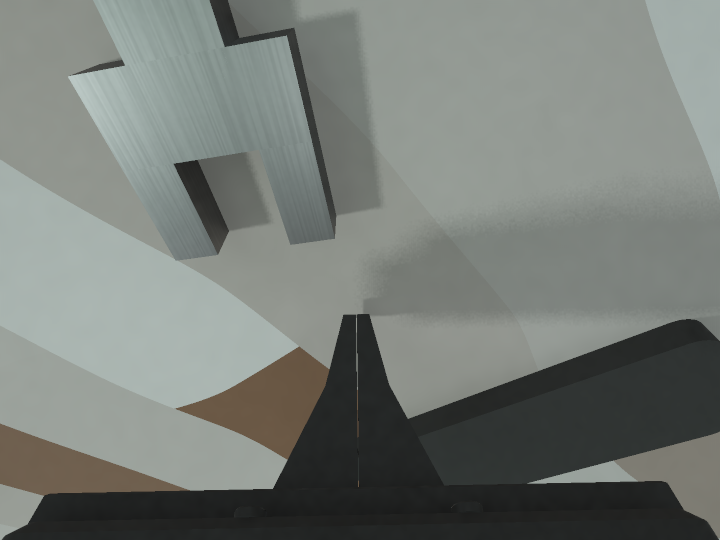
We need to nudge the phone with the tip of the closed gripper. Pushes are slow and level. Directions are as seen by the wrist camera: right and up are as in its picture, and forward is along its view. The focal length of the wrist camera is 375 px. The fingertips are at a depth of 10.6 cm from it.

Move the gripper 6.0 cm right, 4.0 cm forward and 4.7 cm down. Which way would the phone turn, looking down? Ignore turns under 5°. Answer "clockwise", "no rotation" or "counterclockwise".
no rotation
